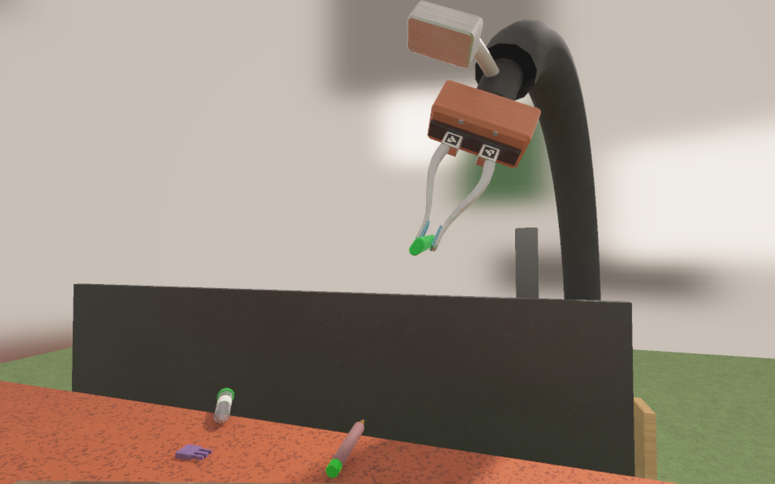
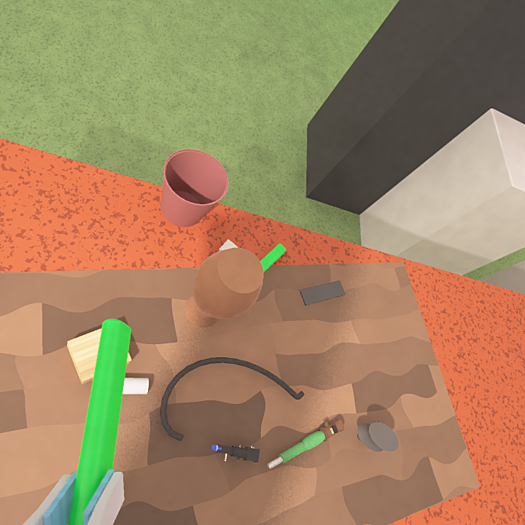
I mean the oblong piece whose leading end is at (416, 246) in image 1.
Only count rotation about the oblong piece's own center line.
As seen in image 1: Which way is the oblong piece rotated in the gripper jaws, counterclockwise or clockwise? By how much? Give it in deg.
Clockwise, 12°
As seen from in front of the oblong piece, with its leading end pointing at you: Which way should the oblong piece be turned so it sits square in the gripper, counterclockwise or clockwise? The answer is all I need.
Counterclockwise
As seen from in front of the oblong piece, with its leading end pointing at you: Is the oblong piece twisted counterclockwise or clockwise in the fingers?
Clockwise
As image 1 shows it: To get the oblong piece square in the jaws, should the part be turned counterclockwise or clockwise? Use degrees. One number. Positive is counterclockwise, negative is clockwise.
12
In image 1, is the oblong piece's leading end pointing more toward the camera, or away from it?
Toward
